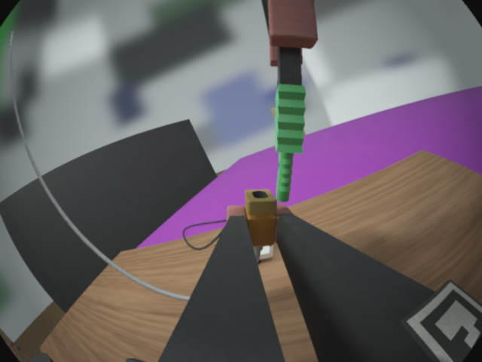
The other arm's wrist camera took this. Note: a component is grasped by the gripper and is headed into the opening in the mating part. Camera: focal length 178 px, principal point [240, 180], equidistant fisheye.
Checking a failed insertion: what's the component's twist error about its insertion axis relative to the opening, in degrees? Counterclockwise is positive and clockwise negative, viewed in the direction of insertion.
-12°
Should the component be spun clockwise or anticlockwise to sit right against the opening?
anticlockwise
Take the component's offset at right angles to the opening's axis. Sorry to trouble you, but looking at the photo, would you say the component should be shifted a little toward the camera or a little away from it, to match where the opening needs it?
away
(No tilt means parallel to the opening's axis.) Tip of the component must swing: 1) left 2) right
2
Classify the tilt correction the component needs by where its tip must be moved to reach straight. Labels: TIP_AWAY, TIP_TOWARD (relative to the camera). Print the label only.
TIP_TOWARD
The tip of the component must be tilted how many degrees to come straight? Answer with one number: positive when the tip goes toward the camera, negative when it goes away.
+9°
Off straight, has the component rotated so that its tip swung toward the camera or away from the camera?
Away from the camera
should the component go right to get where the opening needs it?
no
